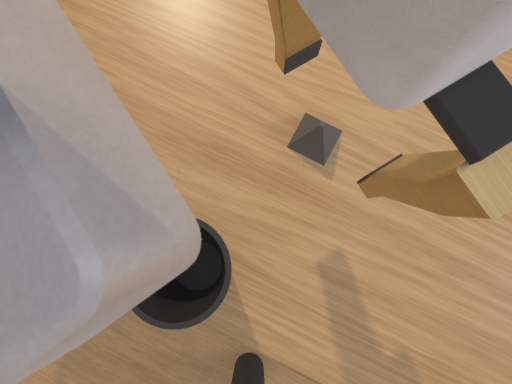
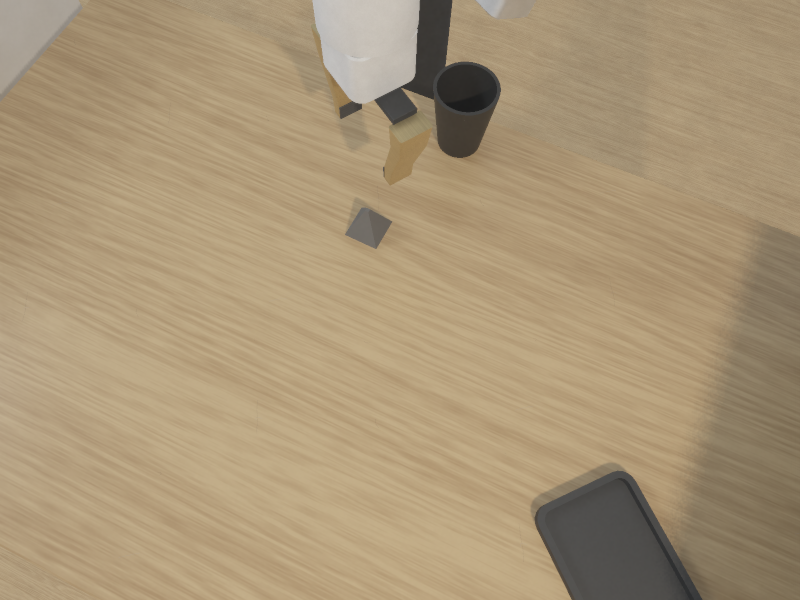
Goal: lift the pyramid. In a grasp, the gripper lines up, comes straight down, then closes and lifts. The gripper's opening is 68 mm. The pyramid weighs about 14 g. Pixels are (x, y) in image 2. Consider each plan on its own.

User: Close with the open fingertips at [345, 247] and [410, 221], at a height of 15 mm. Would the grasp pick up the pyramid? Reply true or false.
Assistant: false

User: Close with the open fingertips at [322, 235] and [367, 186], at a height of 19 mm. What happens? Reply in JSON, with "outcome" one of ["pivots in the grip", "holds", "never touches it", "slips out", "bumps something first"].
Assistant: {"outcome": "never touches it"}

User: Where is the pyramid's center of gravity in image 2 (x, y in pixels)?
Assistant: [368, 223]

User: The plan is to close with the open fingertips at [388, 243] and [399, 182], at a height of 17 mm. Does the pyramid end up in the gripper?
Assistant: No.

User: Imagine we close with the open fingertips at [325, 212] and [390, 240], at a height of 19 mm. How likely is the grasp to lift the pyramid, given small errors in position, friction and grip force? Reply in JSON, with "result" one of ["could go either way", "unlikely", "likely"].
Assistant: {"result": "likely"}

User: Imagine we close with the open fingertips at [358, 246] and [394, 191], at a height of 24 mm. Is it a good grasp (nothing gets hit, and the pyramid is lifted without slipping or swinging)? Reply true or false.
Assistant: true

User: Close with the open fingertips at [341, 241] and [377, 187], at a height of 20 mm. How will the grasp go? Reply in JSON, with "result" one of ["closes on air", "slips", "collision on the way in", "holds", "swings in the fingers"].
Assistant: {"result": "holds"}

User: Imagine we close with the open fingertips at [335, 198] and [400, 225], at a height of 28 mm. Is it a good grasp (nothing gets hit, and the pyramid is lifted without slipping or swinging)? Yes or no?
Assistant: Yes

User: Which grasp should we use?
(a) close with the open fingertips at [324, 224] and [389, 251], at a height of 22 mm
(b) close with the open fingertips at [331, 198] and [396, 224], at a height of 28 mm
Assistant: (b)

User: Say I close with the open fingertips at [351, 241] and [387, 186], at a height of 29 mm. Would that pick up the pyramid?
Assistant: Yes
